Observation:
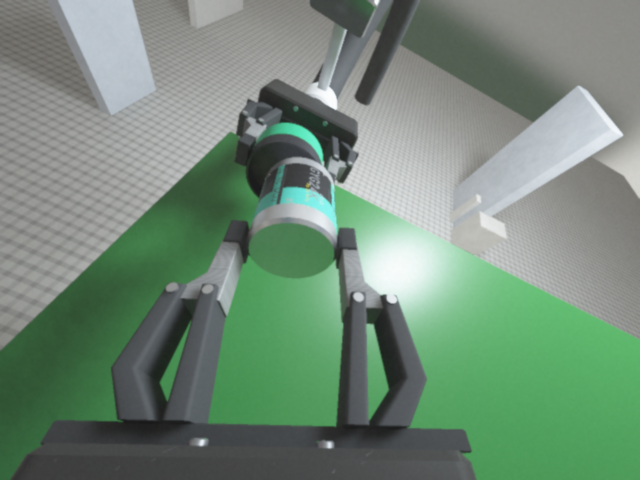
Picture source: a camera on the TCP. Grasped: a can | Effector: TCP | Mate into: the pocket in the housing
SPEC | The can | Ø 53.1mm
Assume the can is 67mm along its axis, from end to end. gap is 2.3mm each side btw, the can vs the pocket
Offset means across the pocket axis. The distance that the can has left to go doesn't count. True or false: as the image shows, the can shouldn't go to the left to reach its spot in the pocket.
False

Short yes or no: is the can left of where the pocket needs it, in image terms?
No

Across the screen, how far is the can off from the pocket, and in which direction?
13 mm to the right
